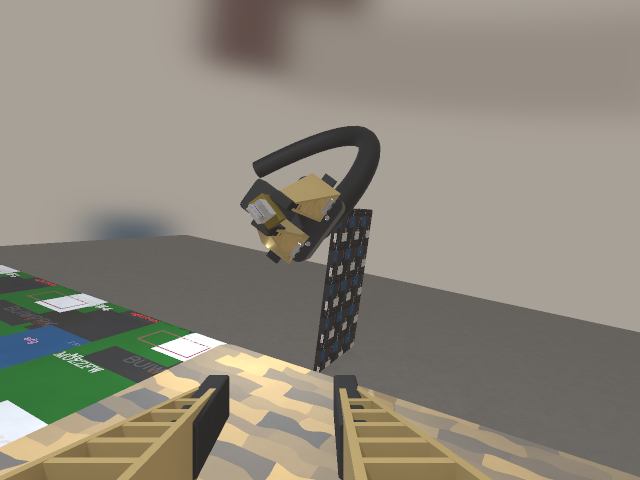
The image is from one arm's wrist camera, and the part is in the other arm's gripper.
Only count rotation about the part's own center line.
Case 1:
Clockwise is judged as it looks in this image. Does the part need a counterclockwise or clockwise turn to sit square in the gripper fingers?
counterclockwise

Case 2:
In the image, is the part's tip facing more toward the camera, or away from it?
toward

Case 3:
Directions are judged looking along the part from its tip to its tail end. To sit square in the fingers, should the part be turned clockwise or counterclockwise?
counterclockwise
